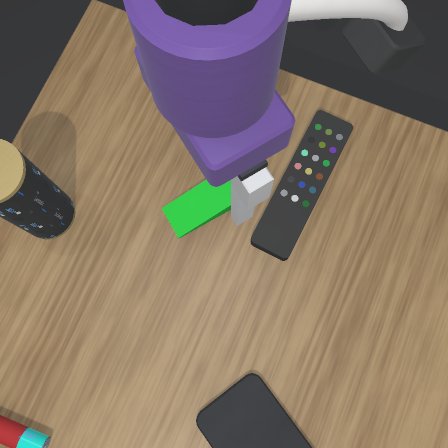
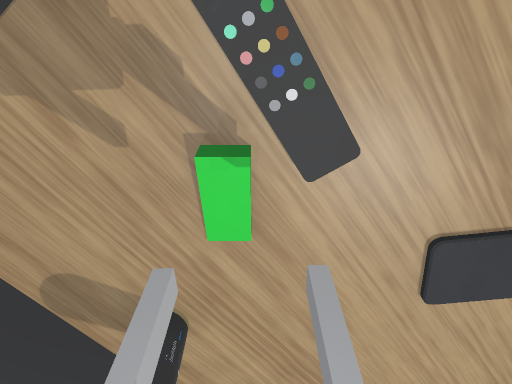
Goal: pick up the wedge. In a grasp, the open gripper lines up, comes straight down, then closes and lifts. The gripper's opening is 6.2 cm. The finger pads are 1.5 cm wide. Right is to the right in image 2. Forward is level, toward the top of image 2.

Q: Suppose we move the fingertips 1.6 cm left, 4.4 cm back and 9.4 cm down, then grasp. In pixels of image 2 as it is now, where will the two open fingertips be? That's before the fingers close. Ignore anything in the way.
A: [188, 237] and [265, 235]

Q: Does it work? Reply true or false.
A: false
